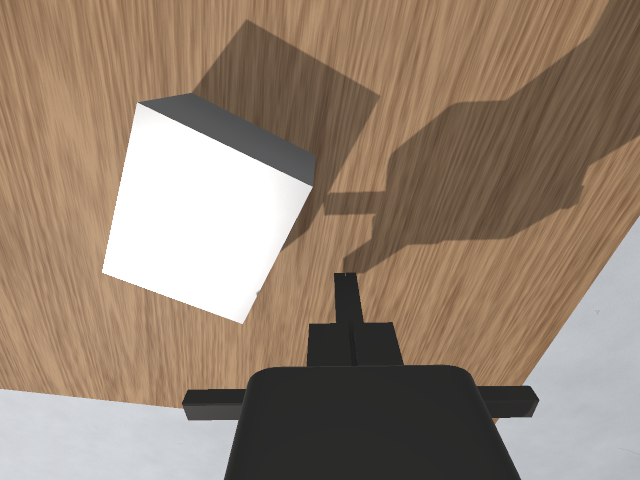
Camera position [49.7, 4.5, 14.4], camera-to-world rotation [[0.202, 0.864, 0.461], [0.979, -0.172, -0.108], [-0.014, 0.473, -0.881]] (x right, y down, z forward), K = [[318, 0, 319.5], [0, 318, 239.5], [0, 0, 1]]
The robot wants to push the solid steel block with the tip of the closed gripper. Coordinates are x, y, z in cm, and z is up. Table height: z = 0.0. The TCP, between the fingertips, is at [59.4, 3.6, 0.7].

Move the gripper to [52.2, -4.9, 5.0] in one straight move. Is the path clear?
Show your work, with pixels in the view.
Path of the gripper's tip: [344, 279] to [61, 218]
Height above the table: 0.7 cm to 5.0 cm
After 3.7 cm, a finger hits the solid steel block at [260, 288].
Answer: No
